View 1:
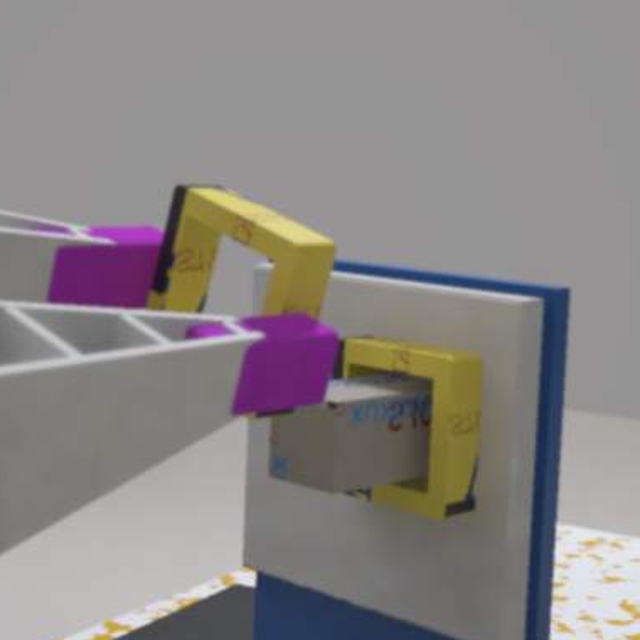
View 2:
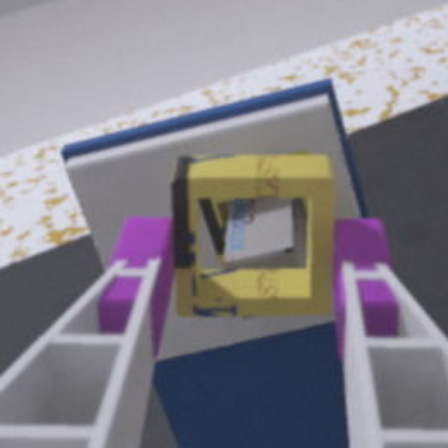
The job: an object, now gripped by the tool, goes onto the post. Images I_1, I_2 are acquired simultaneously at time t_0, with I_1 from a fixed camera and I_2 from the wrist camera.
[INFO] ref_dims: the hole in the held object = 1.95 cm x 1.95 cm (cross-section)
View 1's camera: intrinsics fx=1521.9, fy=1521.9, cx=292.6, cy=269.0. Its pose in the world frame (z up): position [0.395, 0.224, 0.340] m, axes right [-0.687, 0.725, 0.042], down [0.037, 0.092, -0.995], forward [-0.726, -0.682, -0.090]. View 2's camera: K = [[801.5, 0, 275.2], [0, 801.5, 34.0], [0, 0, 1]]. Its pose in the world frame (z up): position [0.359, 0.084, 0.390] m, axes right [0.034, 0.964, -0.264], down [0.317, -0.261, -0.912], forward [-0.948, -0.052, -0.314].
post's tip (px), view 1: (301,440)
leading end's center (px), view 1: (254,297)
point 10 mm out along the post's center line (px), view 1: (256,447)
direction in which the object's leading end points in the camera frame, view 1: [0.69, -0.03, 0.72]
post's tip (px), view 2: (267,283)
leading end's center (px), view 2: (253,222)
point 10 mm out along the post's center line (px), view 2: (267,315)
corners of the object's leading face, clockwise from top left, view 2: (175,155), (330,154), (327,286), (180,287)
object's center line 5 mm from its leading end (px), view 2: (253,238)
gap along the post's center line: 15.8 mm
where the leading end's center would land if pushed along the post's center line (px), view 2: (255,179)
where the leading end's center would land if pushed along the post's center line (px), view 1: (327,292)
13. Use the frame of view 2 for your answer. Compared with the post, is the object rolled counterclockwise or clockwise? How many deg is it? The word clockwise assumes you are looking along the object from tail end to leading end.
clockwise, 16 degrees
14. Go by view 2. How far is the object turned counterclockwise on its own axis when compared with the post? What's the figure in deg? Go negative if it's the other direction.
-16
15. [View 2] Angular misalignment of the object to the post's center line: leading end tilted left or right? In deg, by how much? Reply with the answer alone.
left, 1 degree
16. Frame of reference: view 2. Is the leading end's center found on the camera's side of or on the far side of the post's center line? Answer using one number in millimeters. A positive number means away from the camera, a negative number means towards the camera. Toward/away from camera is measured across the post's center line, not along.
-24.5
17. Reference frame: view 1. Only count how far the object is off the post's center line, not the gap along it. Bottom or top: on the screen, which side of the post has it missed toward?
top
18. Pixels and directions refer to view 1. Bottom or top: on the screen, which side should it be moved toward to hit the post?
bottom
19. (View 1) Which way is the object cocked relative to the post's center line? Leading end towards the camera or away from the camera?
away
